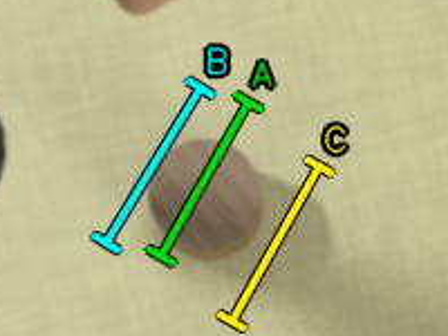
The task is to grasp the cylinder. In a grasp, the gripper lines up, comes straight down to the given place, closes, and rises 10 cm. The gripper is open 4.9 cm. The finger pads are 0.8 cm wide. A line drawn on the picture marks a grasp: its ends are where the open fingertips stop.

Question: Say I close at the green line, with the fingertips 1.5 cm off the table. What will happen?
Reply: It's held firmly, and lifts cleanly.
